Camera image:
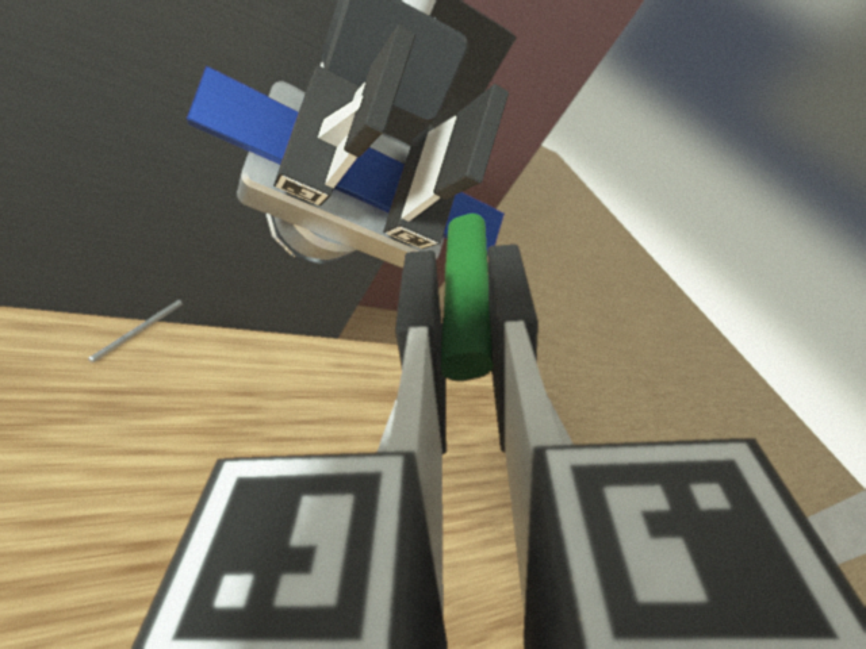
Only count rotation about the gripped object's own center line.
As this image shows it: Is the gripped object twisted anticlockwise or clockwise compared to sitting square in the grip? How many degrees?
anticlockwise, 15°
